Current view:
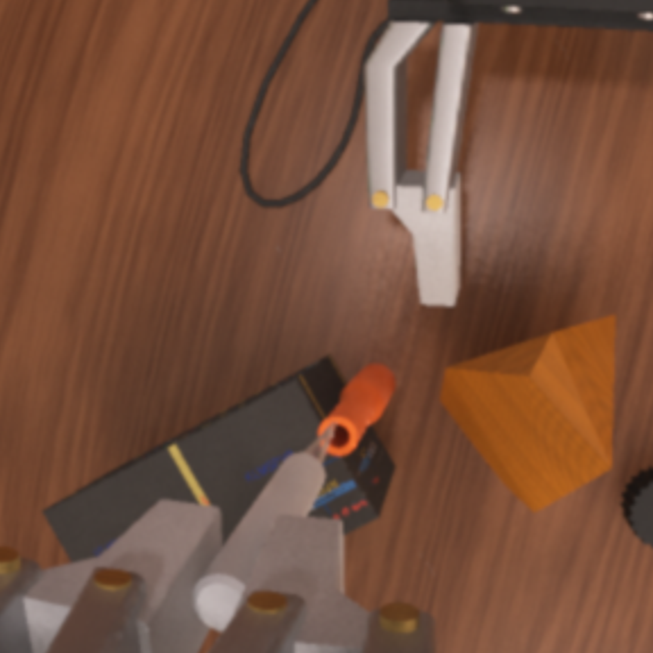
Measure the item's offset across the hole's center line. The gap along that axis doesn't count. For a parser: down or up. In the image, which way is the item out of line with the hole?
up
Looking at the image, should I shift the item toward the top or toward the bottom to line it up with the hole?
Shift it toward the bottom of the image.
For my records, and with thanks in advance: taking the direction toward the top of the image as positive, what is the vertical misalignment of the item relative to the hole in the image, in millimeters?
+3 mm
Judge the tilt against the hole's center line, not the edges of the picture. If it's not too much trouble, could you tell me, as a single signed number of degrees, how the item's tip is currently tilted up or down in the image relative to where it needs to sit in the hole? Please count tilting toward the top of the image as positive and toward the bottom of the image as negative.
+3°
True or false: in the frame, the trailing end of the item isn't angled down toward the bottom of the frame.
False
